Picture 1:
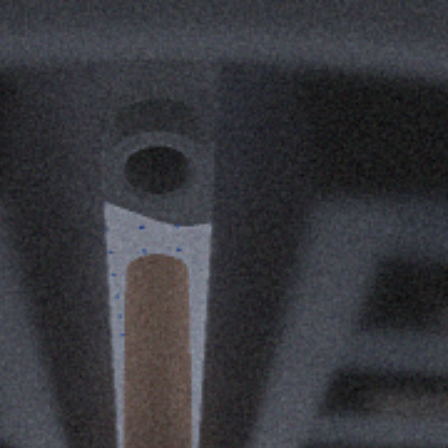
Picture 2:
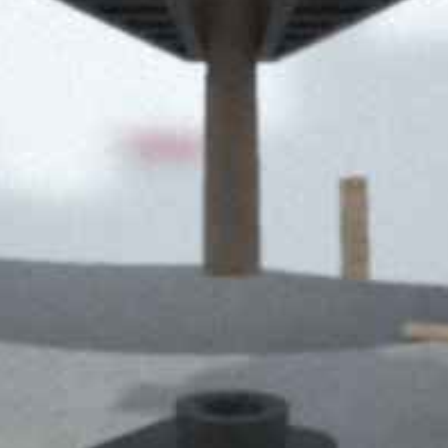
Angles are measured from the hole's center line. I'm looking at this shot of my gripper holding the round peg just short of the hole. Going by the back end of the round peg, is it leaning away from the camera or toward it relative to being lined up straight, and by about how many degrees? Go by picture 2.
Away from the camera, 6°
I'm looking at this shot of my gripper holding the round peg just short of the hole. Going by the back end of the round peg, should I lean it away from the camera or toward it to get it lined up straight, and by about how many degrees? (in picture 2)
Toward the camera, 6°
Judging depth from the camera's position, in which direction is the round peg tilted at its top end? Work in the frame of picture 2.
Away from the camera's position
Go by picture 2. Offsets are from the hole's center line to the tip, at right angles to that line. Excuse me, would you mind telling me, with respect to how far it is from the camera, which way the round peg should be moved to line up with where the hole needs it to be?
Nearer the camera
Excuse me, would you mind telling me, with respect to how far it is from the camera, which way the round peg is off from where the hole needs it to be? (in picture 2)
Too far from the camera
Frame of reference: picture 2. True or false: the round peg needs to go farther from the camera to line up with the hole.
False
